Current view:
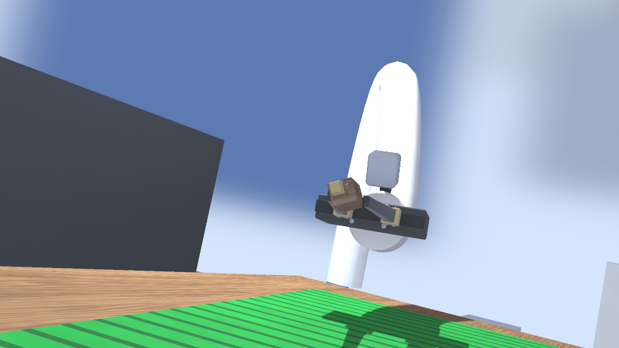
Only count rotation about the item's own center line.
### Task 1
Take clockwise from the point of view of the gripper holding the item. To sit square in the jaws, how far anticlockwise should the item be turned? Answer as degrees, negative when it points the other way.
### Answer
+24

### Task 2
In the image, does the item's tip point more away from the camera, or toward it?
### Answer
toward
